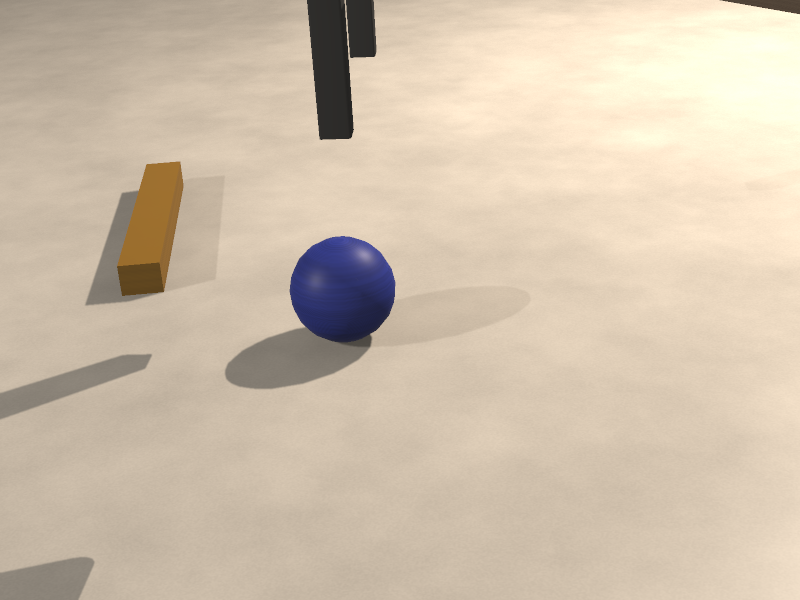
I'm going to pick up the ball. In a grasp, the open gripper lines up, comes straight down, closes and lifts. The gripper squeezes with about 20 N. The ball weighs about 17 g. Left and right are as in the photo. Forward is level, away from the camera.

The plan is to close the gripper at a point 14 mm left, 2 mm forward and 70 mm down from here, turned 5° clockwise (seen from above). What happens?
It's held firmly, and lifts cleanly.
